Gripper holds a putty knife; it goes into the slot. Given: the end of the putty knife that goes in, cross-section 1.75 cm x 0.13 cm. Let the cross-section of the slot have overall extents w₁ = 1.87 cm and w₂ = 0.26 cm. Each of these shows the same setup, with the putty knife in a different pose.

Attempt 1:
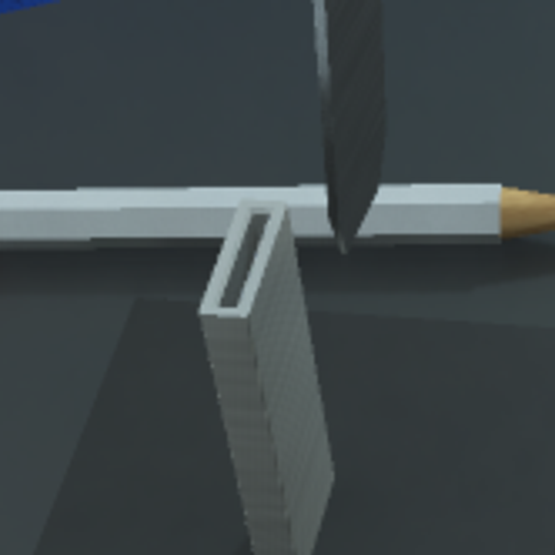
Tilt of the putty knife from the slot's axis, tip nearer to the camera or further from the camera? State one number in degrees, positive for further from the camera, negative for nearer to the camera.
5
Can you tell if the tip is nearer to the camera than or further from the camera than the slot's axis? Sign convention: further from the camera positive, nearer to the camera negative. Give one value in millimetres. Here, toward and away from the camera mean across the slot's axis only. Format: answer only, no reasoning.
-5
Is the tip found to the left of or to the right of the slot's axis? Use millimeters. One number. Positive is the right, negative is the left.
16
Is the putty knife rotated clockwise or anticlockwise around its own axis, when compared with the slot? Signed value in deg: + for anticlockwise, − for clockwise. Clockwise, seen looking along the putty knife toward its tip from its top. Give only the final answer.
-8
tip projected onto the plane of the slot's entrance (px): (365, 260)

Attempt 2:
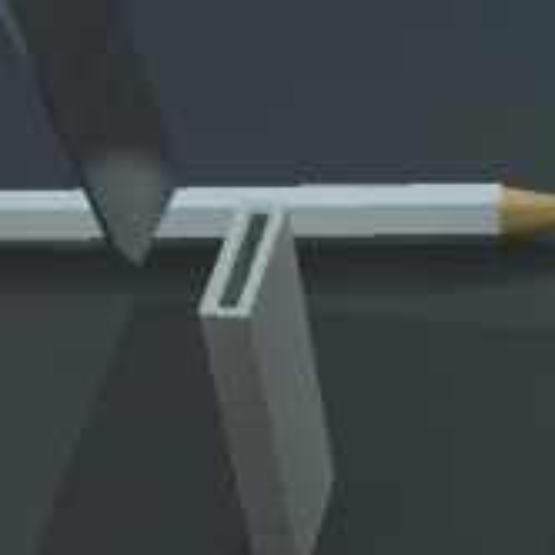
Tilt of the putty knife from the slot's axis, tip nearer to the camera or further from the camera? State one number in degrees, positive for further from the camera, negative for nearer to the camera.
14
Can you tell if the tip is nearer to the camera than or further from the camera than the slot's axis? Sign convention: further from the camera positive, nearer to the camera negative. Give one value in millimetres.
5
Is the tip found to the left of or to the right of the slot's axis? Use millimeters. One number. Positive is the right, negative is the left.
-11
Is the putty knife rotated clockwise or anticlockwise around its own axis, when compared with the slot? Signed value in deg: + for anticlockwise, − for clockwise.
-12
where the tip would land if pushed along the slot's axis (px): (160, 251)

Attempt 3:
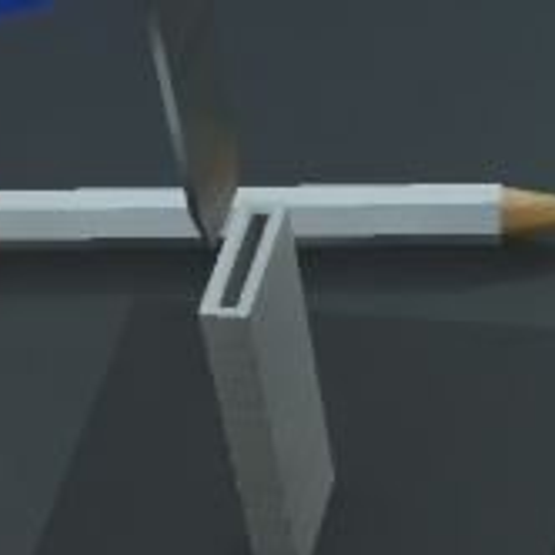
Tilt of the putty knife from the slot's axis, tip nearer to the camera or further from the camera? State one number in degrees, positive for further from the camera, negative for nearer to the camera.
0
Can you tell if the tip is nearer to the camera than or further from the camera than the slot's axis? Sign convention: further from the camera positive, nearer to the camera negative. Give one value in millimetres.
2
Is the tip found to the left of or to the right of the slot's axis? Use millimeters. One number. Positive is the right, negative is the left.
-2
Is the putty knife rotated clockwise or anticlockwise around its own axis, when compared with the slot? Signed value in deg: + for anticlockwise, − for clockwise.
-1
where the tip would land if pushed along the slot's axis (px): (229, 250)

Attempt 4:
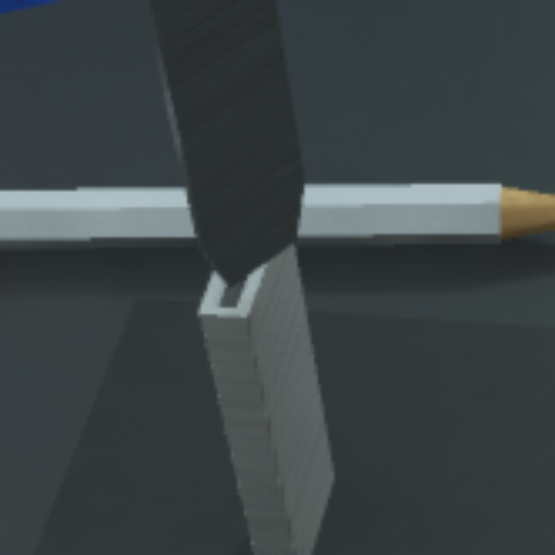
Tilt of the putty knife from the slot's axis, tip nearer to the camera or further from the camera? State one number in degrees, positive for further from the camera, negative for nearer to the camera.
0
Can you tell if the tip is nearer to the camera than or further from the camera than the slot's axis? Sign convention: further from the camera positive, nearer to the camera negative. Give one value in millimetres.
-5
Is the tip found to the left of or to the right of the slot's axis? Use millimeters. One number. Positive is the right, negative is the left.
2
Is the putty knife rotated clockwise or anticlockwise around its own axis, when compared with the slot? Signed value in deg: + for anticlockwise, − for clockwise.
-34
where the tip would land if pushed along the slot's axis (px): (264, 278)

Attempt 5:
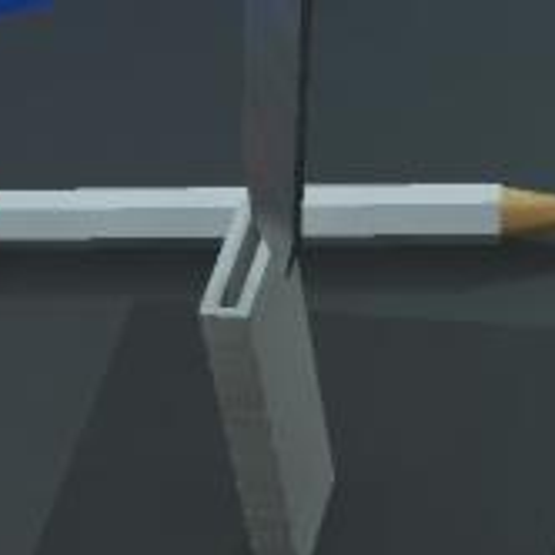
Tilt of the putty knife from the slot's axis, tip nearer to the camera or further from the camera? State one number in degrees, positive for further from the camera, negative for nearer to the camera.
3
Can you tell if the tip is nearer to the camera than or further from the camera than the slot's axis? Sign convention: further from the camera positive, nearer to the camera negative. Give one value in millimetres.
-3
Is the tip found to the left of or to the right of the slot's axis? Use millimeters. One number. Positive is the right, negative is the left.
4
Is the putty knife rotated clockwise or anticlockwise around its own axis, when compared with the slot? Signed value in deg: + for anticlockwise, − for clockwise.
35
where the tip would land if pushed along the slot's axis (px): (273, 264)
